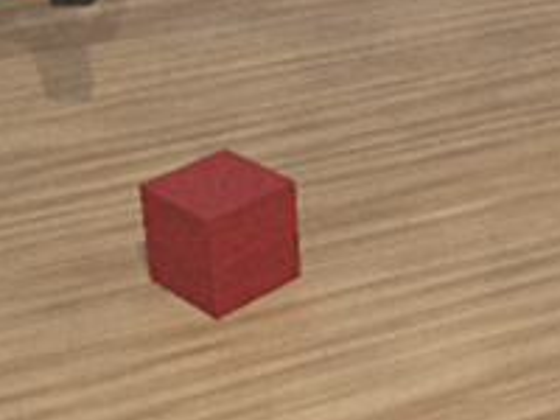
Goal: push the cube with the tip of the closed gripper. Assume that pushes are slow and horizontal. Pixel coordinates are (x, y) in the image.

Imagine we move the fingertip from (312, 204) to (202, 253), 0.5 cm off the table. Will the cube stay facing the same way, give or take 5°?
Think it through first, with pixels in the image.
In the image, it goes mostly left.
The center of mass is at (221, 231). Projected to the push's height, it's at (224, 266).
The push's line passes above the center of mass.
Pushing left, above the center of mass, turns it counterclockwise.
Answer: No
